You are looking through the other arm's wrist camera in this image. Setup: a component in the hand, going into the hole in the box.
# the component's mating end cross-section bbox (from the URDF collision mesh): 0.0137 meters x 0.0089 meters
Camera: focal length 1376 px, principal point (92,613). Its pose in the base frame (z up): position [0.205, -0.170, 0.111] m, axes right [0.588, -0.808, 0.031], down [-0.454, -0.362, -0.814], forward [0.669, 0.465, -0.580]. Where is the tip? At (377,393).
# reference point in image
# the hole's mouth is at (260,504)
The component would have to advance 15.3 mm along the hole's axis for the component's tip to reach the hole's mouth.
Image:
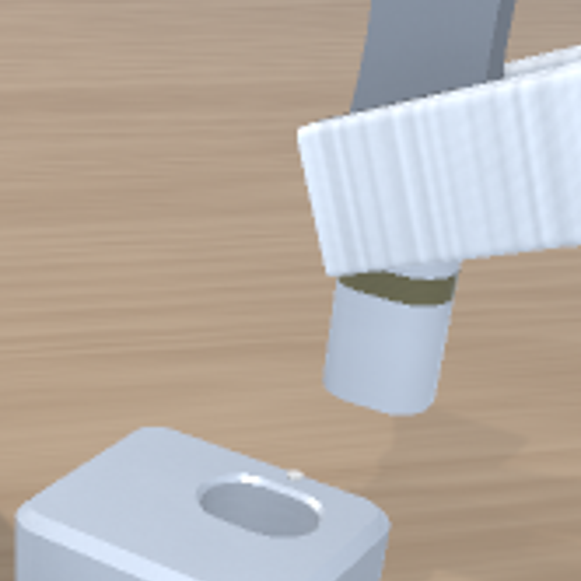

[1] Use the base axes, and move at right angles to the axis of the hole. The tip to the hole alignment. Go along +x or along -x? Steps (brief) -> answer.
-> Move right ≈ -12.1 mm, along [0.42, -0.91, 0.00]
Move farther from the camera ≈ -3.4 mm, along [0.91, 0.42, 0.00]
x: -12.1 × 0.42 + -3.4 × 0.91 = -8.2 mm
Answer: -x

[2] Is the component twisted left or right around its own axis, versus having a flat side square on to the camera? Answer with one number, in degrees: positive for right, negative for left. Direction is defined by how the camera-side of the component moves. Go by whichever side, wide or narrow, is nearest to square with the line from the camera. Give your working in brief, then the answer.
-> Across its tip, its midline runs from (329,377) to (426,408)
Square to the camera, that would run from (323,385) to (431,400)
So it's rolled about 23° left
Answer: -23

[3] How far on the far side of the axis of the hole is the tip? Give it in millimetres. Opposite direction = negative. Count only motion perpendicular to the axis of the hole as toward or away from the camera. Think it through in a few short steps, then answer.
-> Tip at (377,393), hole at (260,504)
Gap along the axis ≈ 15.3 mm
Pushed straight in, it lands at (358,503)
Its miss has a component of 13.8 px farther from the camera
Scale that way ≈ 4.02 px/mm
Offset = 13.8 / 4.02 = 3.4 mm
Answer: 3.4

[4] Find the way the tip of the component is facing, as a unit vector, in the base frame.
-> [0.00, 0.00, -1.00]

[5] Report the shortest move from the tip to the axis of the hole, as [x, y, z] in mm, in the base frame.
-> [-8.2, 9.6, 0.0]

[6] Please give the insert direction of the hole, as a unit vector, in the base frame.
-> [0.00, 0.00, -1.00]

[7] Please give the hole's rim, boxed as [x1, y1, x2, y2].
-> [200, 477, 320, 534]

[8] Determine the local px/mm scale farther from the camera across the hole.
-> 4.1

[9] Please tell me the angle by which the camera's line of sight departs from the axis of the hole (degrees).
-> 60
